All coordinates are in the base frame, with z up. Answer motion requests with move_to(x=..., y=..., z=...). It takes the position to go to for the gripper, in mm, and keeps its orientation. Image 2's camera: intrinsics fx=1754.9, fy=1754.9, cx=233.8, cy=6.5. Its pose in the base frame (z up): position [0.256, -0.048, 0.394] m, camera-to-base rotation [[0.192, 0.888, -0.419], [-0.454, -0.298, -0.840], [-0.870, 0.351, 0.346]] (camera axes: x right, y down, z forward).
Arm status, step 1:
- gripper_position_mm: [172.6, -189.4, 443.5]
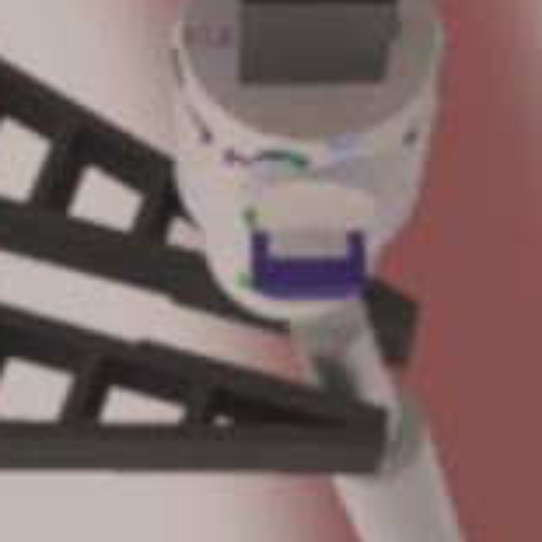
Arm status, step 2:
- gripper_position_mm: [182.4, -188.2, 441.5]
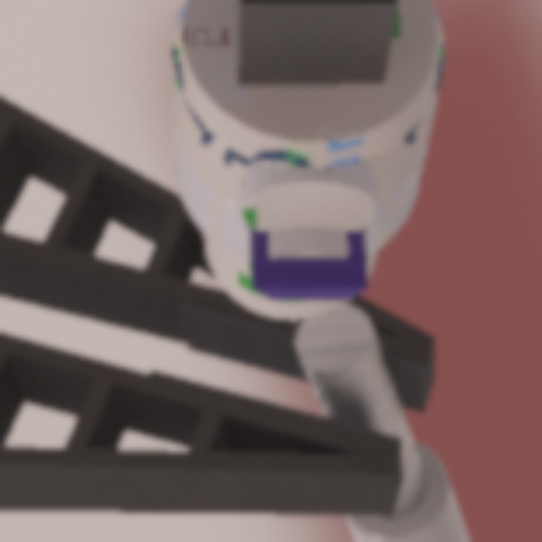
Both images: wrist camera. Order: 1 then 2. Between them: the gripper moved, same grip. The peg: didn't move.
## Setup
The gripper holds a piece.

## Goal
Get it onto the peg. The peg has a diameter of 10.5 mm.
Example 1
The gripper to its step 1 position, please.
move_to(x=172.6, y=-189.4, z=443.5)
